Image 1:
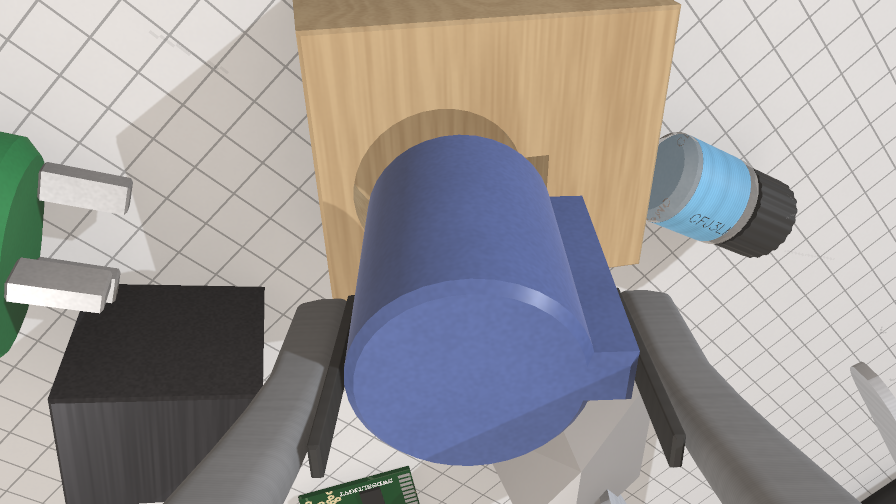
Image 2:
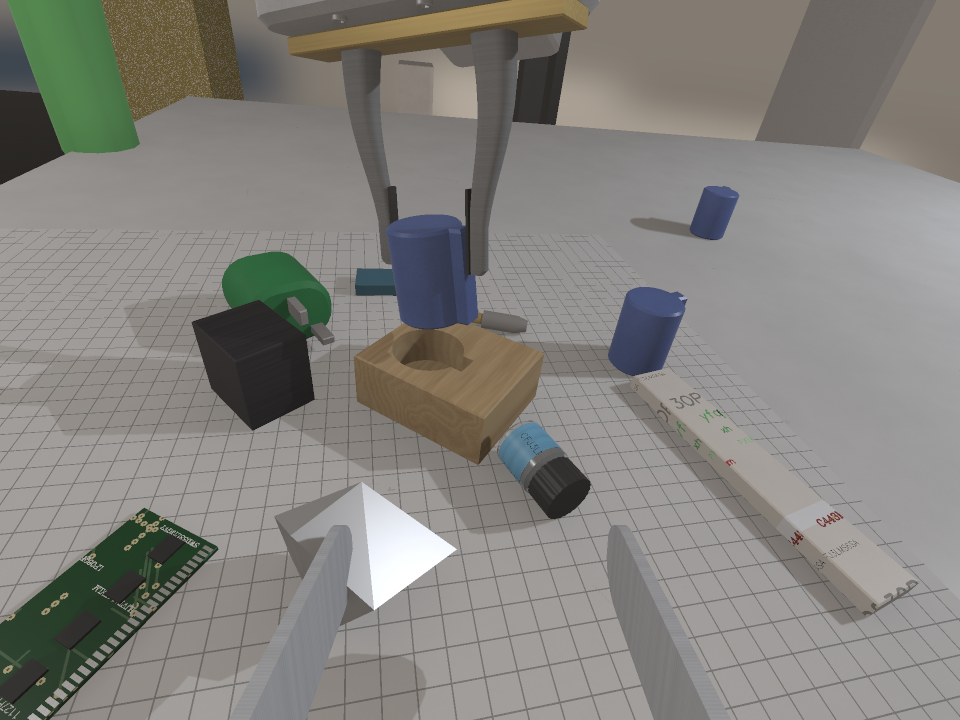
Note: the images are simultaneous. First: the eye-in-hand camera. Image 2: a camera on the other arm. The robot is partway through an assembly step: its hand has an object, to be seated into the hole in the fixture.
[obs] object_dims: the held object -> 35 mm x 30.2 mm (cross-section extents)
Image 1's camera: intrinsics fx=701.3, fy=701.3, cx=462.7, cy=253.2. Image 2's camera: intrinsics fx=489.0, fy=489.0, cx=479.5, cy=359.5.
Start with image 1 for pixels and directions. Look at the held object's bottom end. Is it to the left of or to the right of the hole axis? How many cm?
0.14 cm right
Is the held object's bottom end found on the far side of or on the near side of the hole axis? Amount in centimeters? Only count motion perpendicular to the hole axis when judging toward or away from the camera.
0.36 cm to the near side
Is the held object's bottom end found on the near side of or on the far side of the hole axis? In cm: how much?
0.36 cm to the near side
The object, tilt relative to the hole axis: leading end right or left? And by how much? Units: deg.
9.8° right
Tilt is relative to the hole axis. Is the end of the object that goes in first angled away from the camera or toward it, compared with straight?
away
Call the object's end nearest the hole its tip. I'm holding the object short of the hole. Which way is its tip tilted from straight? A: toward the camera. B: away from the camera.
B
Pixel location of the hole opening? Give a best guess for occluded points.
[440, 190]
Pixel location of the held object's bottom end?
[459, 215]
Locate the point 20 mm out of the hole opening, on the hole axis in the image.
[463, 248]
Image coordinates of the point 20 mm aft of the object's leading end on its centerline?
[464, 287]
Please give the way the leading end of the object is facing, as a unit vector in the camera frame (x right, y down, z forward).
[-0.04, -0.55, 0.83]
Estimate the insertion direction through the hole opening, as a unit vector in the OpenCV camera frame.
[-0.22, -0.54, 0.81]
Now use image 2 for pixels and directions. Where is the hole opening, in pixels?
[428, 348]
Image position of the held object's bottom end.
[434, 315]
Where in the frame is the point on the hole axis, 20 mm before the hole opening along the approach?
[429, 310]
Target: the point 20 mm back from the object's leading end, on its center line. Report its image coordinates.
[429, 271]
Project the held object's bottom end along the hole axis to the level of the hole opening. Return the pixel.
[433, 345]
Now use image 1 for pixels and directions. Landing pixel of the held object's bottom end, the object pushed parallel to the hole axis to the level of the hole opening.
[440, 172]
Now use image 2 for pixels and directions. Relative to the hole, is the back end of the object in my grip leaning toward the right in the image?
No
